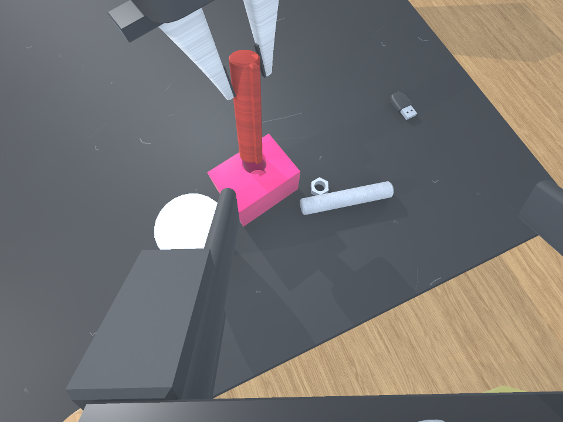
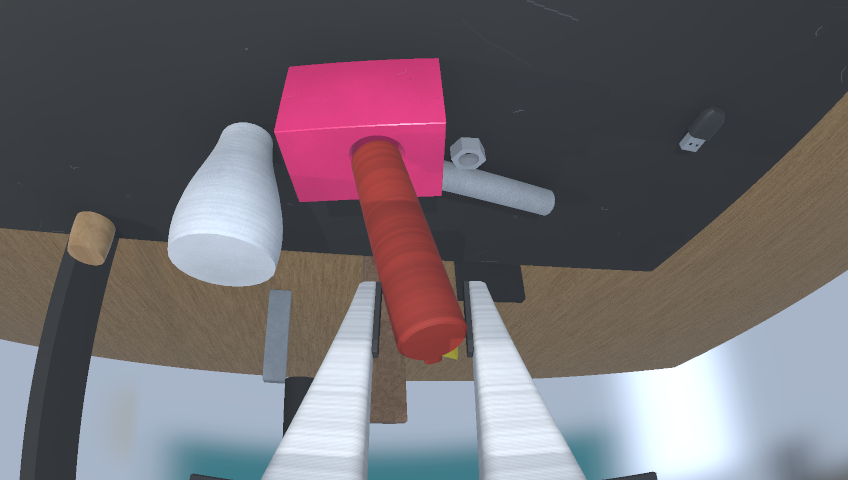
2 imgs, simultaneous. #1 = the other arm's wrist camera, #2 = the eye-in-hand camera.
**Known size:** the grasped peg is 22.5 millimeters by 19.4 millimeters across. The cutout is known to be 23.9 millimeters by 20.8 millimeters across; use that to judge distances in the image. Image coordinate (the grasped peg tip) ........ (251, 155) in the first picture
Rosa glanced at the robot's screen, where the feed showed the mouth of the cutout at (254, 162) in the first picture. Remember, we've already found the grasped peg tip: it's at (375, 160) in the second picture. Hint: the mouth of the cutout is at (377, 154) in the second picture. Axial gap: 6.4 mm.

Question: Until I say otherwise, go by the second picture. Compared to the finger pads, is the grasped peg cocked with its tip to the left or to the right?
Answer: Left
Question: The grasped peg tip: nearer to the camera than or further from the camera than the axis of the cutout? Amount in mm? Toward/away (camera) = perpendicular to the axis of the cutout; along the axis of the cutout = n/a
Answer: Nearer, 4.2 mm
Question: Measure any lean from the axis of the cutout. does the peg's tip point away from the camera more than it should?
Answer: yes
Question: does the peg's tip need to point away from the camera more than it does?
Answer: no
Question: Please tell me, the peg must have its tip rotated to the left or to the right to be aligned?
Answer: To the right.
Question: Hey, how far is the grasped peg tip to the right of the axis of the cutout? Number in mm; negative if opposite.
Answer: -0.4
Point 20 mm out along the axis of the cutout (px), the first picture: (252, 150)
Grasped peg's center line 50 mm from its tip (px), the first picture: (247, 103)
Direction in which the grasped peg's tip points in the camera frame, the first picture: [-0.04, 0.58, 0.81]
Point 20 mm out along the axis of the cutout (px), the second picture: (376, 195)
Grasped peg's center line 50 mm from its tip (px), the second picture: (405, 254)
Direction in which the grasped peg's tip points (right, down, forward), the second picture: [-0.26, -0.70, 0.67]
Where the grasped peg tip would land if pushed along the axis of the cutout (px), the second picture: (376, 147)
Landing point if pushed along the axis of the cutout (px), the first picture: (251, 159)
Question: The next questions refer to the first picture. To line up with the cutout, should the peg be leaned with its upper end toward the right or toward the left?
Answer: Its upper end should be leaned toward the left.
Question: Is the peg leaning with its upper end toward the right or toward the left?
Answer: Its upper end is leaning toward the right.
